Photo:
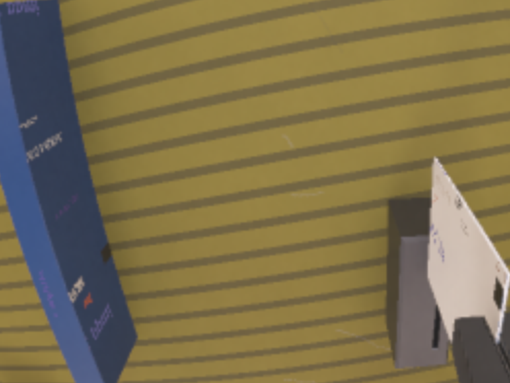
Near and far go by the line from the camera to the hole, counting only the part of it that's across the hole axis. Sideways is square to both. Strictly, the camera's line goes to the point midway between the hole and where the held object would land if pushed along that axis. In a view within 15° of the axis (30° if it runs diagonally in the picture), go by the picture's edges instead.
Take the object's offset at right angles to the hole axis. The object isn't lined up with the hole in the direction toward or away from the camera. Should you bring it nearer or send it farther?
Farther
